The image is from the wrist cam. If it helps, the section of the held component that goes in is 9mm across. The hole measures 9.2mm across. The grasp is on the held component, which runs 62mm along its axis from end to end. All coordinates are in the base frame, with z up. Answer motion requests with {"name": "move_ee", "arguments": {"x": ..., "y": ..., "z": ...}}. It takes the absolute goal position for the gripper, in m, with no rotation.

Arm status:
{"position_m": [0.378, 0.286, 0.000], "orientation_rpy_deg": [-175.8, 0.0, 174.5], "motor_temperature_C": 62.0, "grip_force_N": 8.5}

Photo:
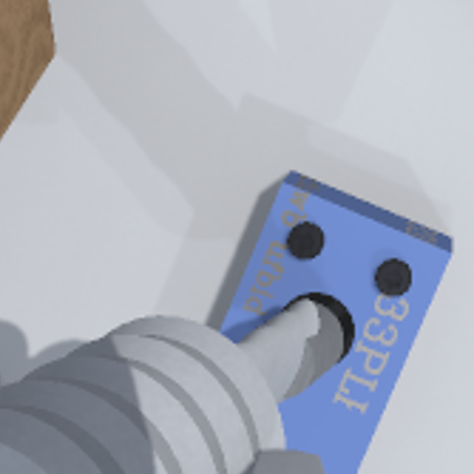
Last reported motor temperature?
62.0 C

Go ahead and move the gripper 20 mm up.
{"name": "move_ee", "arguments": {"x": 0.378, "y": 0.286, "z": 0.020}}
